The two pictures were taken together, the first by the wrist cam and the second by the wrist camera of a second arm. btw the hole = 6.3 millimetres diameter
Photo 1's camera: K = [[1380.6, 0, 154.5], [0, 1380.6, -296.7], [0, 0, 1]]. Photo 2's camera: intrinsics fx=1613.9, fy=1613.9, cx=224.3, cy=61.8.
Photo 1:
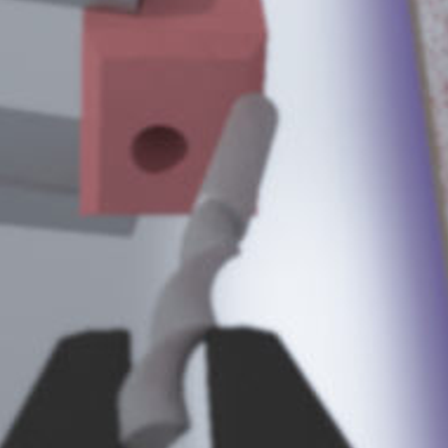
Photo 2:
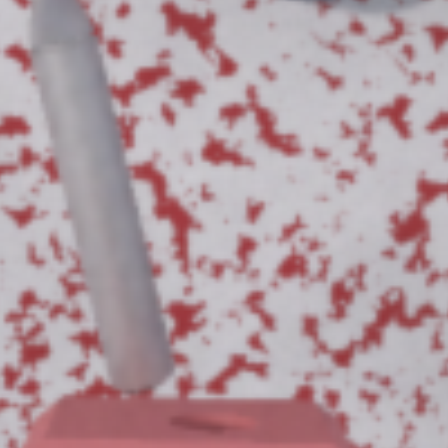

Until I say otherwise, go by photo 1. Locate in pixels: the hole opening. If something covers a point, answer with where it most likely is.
[159, 150]
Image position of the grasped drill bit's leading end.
[255, 115]
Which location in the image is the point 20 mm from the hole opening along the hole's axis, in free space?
[164, 280]
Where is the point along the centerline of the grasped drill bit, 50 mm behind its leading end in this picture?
[172, 360]
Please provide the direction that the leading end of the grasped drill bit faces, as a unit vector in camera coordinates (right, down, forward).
[0.19, -0.05, 0.98]
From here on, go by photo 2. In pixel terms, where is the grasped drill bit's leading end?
[144, 381]
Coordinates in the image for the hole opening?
[213, 422]
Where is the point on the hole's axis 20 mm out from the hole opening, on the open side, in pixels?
[220, 136]
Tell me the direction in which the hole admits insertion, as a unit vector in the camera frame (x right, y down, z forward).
[-0.02, 1.00, -0.03]
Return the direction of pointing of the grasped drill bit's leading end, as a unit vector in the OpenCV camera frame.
[0.21, 0.96, 0.20]
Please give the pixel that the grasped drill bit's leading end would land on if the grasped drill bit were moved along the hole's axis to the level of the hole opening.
[144, 394]
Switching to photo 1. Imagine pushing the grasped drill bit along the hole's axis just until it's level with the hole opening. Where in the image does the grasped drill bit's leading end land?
[255, 109]
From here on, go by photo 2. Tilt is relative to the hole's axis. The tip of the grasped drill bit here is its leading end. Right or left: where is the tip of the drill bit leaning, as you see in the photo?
right
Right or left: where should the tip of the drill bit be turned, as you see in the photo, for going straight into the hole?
left
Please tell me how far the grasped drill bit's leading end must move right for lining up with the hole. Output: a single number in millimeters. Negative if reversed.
5
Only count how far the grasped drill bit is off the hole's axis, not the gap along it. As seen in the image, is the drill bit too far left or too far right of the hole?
Too far left
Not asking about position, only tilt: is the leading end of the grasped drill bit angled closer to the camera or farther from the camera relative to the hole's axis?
farther
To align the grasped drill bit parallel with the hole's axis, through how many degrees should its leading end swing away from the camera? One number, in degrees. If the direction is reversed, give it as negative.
-13
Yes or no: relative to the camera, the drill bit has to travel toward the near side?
Yes
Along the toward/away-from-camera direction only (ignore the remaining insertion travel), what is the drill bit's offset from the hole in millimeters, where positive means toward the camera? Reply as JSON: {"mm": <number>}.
{"mm": -10}
